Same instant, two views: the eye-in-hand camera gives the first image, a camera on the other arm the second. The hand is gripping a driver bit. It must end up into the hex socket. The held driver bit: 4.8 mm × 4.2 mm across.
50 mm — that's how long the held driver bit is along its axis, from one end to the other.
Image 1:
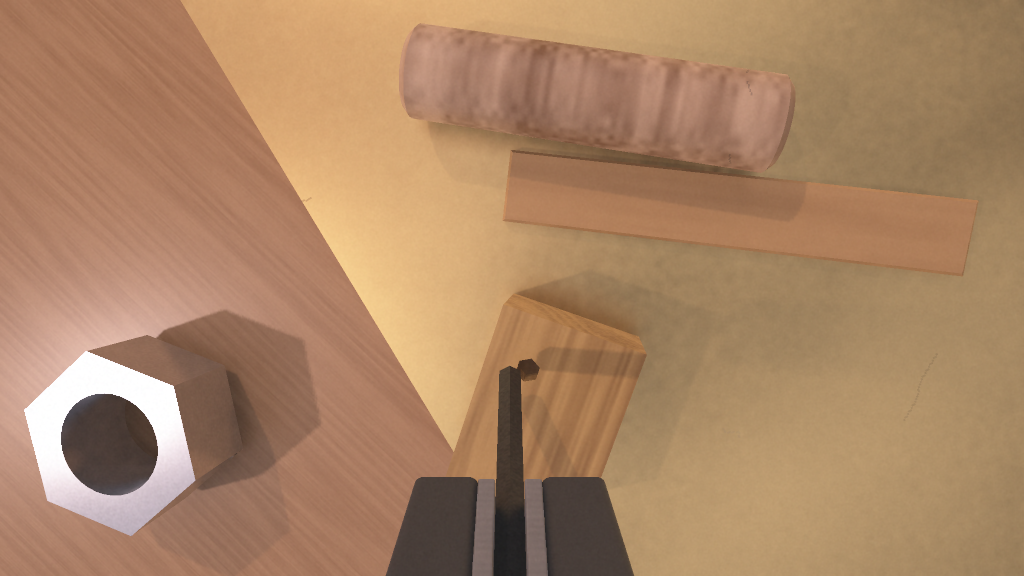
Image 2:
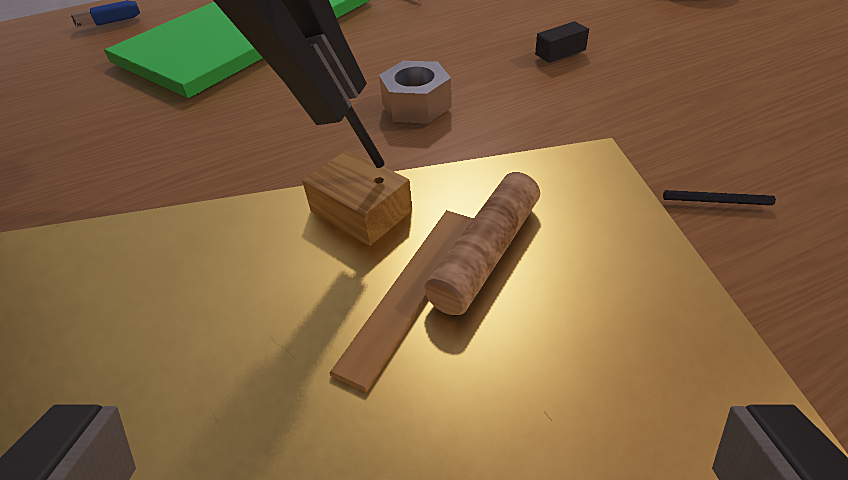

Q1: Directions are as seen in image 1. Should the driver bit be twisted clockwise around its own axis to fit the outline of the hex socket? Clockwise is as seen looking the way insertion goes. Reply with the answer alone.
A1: Yes
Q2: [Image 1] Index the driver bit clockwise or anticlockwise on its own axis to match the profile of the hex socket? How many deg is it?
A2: Clockwise, 17.3 deg
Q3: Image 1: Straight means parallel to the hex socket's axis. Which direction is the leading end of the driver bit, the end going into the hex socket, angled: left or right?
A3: left
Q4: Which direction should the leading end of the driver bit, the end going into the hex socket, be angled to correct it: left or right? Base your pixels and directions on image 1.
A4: right
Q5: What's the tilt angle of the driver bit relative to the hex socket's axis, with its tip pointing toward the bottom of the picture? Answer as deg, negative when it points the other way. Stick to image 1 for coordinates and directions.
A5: -18.5
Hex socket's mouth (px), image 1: [527, 370]
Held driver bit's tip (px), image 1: [509, 375]
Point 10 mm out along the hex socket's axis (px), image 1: [522, 382]
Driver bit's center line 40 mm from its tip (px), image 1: [509, 531]
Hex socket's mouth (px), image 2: [378, 180]
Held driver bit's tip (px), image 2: [380, 165]
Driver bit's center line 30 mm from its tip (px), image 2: [350, 113]
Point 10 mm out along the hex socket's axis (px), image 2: [376, 163]
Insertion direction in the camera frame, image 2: [0.06, 0.70, 0.71]
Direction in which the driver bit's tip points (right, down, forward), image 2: [0.39, 0.65, 0.65]
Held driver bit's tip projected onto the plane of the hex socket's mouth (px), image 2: [382, 177]
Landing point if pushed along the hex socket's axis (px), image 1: [513, 366]
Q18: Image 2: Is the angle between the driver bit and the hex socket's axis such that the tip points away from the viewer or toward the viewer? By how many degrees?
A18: Toward, 3.6 deg
